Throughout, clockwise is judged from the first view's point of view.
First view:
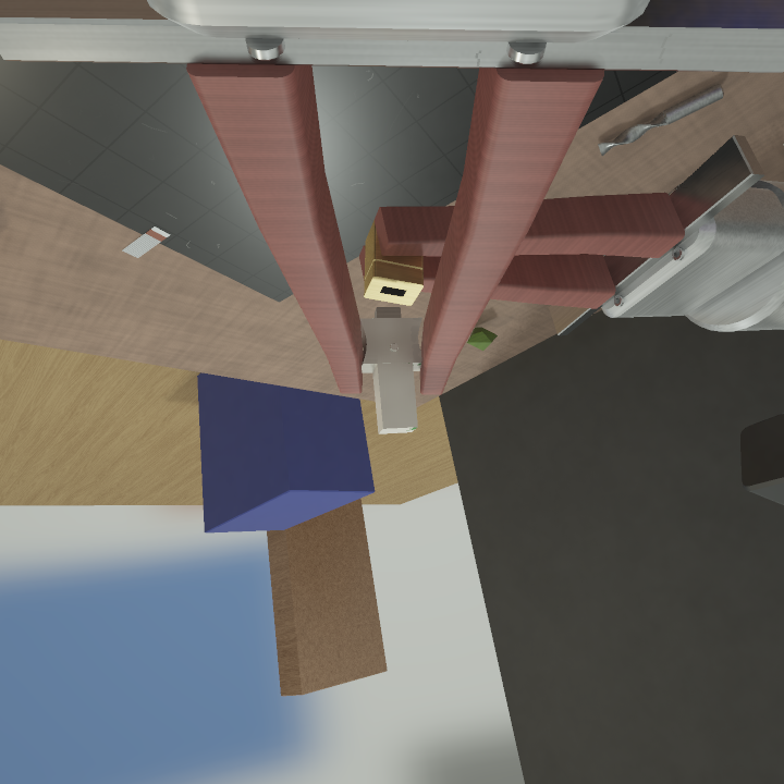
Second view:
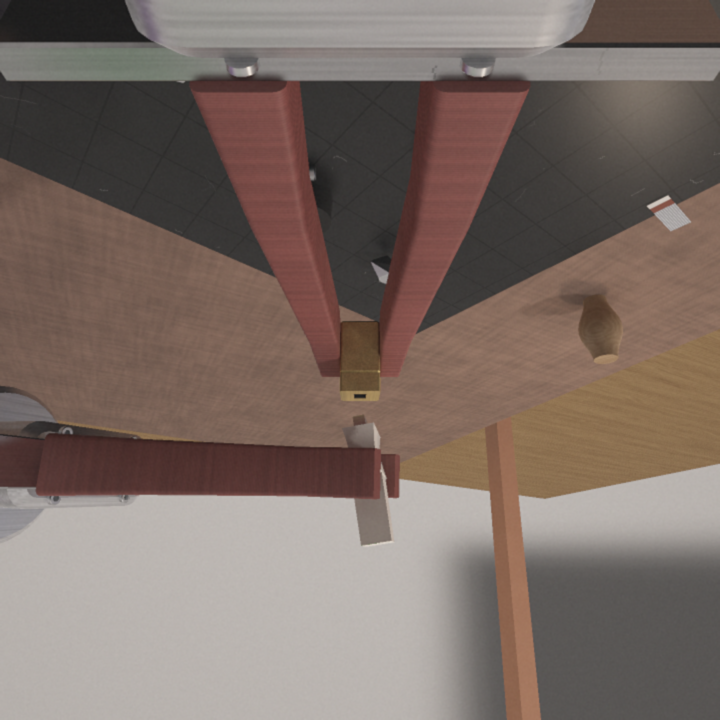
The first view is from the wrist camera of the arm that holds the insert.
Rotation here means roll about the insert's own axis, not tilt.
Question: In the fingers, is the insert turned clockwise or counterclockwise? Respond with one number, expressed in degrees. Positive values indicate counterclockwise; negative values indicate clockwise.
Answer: -10
